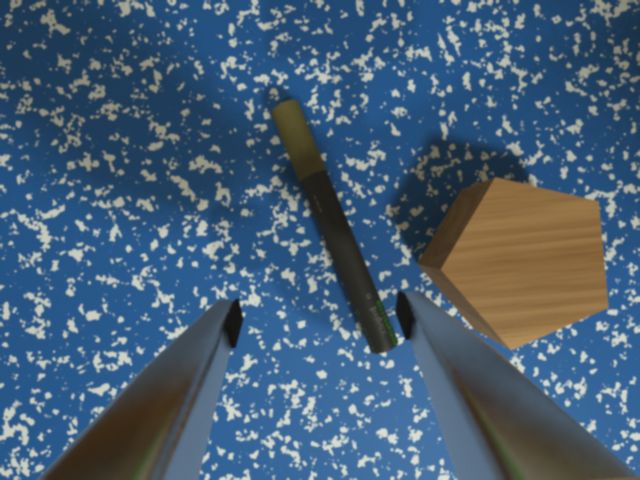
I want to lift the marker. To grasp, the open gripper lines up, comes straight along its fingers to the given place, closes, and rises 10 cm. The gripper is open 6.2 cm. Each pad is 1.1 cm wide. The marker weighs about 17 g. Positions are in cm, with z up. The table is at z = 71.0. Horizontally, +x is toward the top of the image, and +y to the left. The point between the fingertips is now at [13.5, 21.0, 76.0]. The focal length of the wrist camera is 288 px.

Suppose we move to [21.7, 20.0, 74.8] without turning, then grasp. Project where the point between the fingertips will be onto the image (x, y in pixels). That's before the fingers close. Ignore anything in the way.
[341, 114]

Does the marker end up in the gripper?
No

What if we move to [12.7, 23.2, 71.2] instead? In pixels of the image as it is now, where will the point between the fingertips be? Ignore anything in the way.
[278, 300]

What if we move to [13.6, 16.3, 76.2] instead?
[436, 302]

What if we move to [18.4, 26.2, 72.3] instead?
[218, 197]
